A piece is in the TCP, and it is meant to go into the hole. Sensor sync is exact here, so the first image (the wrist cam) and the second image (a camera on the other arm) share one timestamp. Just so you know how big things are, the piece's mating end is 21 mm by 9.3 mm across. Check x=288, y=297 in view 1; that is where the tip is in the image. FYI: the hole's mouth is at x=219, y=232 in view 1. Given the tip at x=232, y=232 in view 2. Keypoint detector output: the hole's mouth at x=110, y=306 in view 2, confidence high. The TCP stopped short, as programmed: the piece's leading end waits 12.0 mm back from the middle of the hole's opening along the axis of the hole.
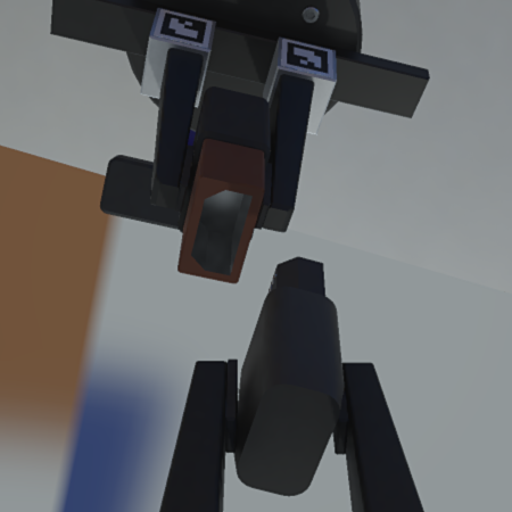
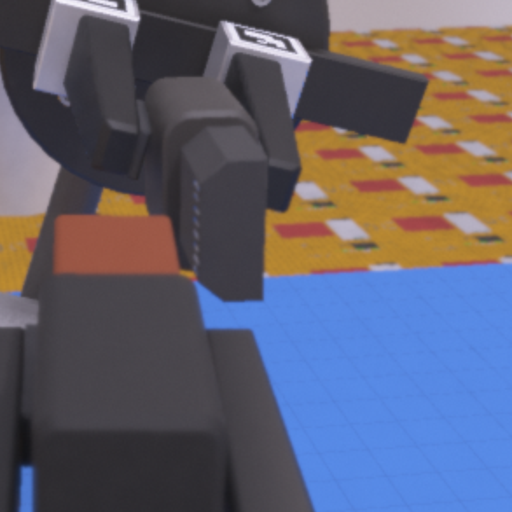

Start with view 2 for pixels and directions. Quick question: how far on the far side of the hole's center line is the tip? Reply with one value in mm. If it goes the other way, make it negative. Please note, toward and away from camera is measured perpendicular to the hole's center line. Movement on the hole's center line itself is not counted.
-1.9

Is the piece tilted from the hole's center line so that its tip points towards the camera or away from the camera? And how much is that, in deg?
towards, 4°

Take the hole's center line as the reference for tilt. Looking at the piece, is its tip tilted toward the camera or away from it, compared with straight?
toward

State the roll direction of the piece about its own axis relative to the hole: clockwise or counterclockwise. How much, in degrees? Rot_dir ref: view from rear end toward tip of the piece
clockwise, 1°

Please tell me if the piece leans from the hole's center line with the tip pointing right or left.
right

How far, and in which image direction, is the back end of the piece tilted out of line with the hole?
4° to the left
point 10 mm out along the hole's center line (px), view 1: x=217, y=256
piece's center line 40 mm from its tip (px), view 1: x=287, y=413
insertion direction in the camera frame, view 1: [0.03, -0.56, 0.83]
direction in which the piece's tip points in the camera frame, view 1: [0.07, -0.47, 0.88]
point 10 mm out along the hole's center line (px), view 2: x=108, y=273
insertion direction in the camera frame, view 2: [-0.01, 0.39, -0.92]
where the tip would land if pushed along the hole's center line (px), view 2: x=244, y=271
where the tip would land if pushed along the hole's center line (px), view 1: x=286, y=267
